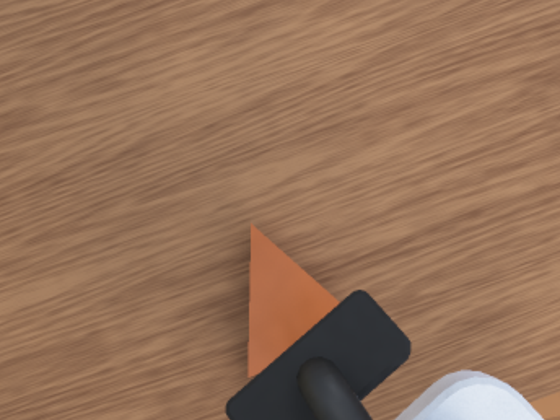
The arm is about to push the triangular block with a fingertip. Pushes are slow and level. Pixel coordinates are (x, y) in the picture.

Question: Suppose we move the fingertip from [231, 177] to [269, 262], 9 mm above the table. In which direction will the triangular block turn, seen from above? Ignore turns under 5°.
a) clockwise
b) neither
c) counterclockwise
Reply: b
